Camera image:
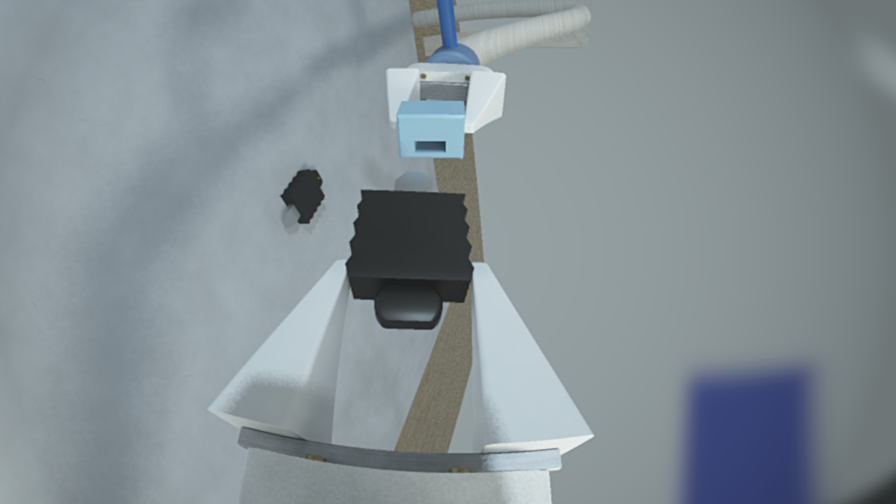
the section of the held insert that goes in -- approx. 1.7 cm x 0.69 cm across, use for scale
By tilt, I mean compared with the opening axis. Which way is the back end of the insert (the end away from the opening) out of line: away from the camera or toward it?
Away from the camera
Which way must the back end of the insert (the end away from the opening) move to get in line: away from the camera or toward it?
Toward it
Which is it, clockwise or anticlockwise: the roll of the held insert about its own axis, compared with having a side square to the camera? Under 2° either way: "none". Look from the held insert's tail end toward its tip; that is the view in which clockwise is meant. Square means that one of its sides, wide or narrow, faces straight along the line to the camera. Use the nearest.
none
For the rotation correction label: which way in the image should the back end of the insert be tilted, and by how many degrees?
Left, 4°
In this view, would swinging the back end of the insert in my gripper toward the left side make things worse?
No
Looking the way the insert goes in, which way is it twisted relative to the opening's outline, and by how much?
Clockwise, 5°
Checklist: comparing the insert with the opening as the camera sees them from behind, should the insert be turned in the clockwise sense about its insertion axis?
No
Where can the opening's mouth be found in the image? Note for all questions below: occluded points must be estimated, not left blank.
(430, 146)
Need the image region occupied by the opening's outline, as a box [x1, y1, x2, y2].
[414, 140, 445, 152]
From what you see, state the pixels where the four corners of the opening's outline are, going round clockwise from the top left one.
(414, 140), (445, 141), (445, 152), (414, 152)
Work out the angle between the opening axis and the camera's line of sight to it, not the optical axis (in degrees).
28°
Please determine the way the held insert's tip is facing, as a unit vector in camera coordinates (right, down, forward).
[-0.04, -0.77, 0.64]
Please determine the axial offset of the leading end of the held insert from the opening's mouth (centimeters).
3.00 cm
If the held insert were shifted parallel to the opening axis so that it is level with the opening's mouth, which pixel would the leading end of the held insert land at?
(419, 145)
